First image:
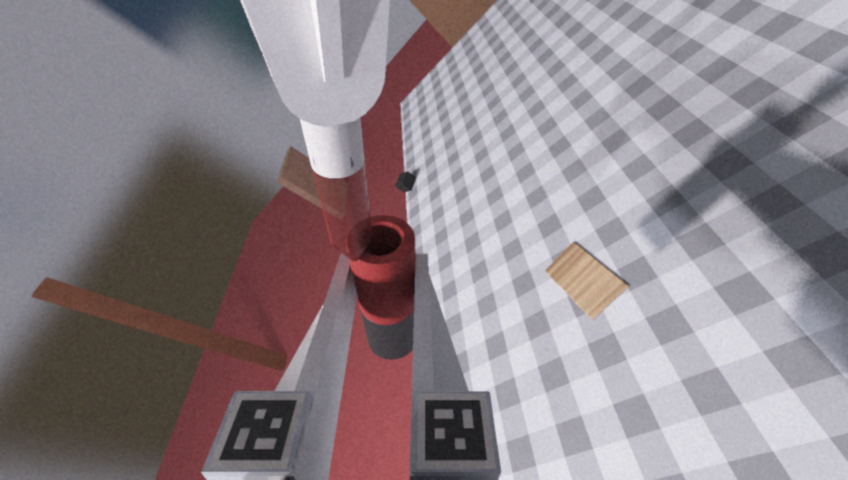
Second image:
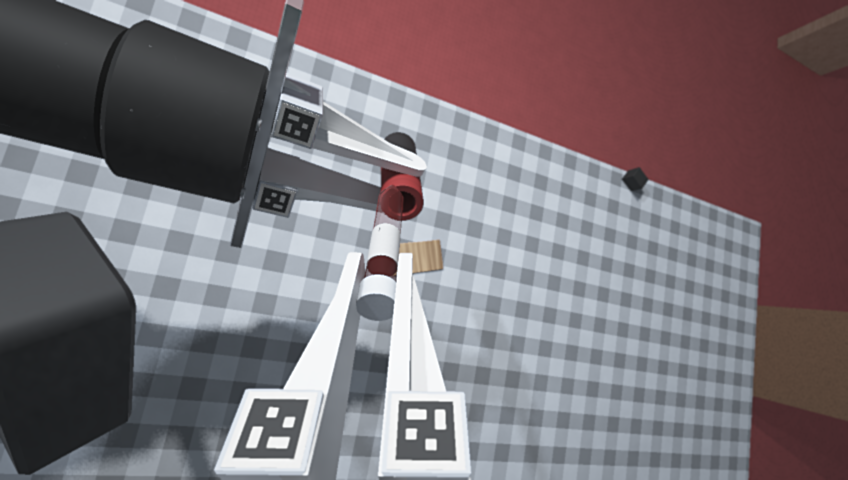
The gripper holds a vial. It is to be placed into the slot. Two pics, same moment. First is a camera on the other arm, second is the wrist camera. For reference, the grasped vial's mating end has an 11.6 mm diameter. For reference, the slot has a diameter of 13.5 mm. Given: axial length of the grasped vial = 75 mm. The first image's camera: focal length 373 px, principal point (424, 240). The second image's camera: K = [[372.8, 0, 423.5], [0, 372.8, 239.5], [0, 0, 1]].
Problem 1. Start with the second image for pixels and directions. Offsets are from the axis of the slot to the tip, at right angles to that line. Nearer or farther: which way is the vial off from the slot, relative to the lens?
Nearer

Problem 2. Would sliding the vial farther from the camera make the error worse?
No

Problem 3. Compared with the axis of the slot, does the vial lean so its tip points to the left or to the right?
right

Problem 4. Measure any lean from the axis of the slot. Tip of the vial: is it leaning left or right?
Right.

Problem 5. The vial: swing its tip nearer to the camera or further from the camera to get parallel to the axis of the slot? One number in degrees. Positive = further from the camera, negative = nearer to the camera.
0

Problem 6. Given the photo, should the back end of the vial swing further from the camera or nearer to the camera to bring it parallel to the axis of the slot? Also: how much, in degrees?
0 deg

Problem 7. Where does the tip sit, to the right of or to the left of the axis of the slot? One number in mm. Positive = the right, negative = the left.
-4.3
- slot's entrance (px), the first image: (380, 238)
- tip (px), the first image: (354, 257)
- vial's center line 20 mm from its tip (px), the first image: (346, 212)
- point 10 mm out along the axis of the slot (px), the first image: (377, 215)
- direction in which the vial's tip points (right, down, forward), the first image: [-0.04, 0.62, 0.78]
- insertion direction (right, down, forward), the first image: [0.00, 0.68, 0.73]
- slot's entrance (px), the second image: (402, 203)
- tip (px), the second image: (392, 187)
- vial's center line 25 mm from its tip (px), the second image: (388, 217)
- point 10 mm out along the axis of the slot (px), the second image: (403, 215)
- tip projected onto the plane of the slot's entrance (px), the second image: (392, 186)
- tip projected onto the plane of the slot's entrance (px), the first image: (354, 258)

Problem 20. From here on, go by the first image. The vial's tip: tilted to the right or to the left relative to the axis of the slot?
left
